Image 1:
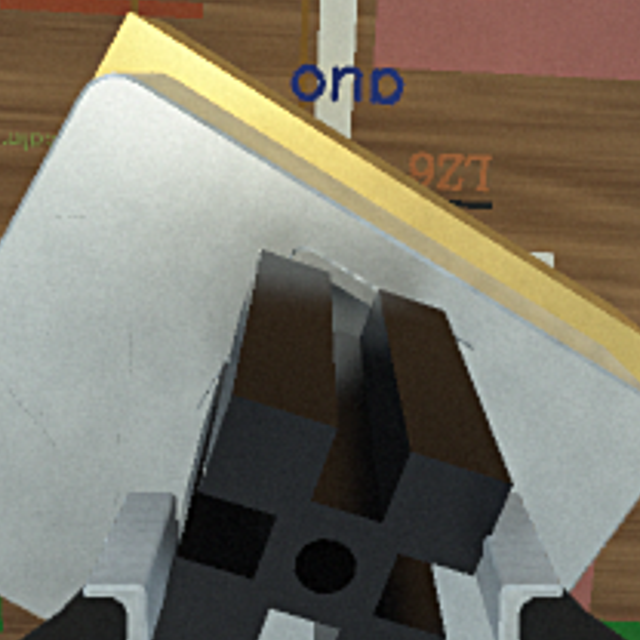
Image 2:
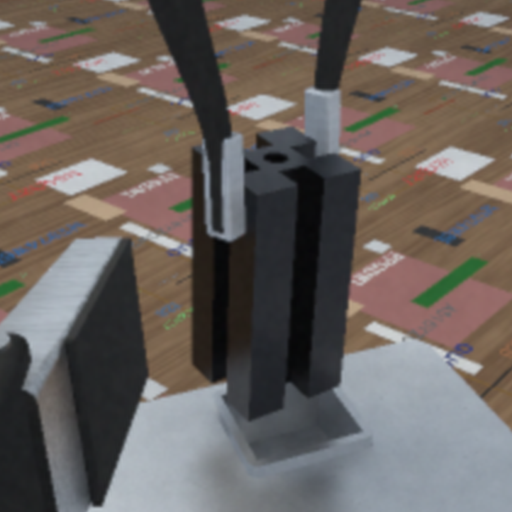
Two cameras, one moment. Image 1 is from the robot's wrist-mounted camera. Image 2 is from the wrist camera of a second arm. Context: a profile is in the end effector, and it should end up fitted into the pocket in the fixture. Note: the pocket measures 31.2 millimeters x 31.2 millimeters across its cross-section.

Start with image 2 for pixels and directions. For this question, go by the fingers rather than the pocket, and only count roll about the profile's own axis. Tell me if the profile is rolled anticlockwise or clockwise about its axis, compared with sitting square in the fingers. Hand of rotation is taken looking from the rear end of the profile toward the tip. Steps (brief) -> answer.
Across its tip, its midline runs from (218, 391) to (309, 358)
Square in the fingers, that would run from (230, 400) to (297, 350)
So it's rolled about 19° clockwise
So: Clockwise

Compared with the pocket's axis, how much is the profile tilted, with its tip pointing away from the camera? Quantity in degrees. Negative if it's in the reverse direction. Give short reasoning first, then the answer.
If it were straight, the profile would be seen about 55° from end-on
It's seen about 53° from end-on
Its rear end leans 55 - 53 = 2° nearer to the camera, so its tip points further from the camera
So: 2

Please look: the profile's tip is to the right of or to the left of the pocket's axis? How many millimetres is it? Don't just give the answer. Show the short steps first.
Tip at (265, 374), pocket at (290, 413)
Gap along the axis ≈ 11.6 mm
Pushed straight in, it lands at (266, 407)
Its miss has a component of 24.3 px to the left
Scale that way ≈ 3.53 px/mm
Offset = 24.3 / 3.53 = 6.9 mm
So: 6.9 mm left

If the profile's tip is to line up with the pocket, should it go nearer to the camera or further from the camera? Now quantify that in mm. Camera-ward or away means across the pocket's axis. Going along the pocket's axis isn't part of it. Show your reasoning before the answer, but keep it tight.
Image 2: tip at (265, 374), pocket at (290, 413)
Image 1: tip at (322, 367), pocket at (334, 391)
Let g be the gap along the axis, d the offset away from image 2's camera, and s the offset to the right in image 2
s ≈ -6.9 mm
In image 2 it looks 10.7 mm out along the axis: 0.8 g + 0.61 d + 0.01 s = 10.7
In image 1 it looks -1.9 mm across the axis (right is positive): 0.81 d + 0.58 s = -1.9
Solving: g = 11.5 mm, d = 2.6 mm
So: 2.6 mm nearer

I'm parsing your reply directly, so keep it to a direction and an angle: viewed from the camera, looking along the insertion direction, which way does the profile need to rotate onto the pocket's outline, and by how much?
clockwise 13°

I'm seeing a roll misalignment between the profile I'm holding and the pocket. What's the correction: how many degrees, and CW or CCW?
13° CW

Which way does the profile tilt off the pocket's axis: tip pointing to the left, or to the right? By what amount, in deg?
3° left

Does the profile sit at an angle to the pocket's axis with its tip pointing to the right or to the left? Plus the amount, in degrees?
3° left
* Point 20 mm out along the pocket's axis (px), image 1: (336, 426)
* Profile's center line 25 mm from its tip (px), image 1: (323, 424)
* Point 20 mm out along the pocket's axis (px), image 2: (290, 354)
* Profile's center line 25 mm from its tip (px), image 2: (269, 299)
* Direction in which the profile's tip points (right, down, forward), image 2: [-0.08, 0.86, 0.51]
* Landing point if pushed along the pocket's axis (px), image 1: (322, 350)
